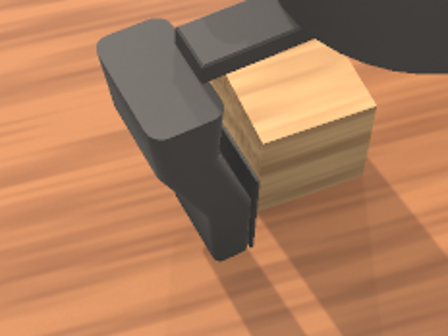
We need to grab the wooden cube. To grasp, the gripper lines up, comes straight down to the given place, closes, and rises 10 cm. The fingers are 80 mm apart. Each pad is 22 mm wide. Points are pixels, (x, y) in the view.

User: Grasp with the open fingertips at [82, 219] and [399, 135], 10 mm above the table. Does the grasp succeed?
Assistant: Yes
